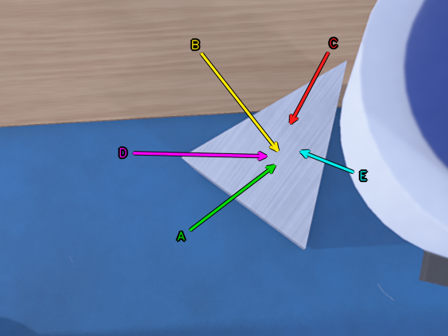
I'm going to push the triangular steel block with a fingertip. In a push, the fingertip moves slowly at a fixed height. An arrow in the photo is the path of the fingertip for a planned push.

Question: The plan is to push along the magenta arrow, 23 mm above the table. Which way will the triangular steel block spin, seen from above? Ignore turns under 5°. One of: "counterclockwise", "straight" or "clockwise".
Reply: counterclockwise
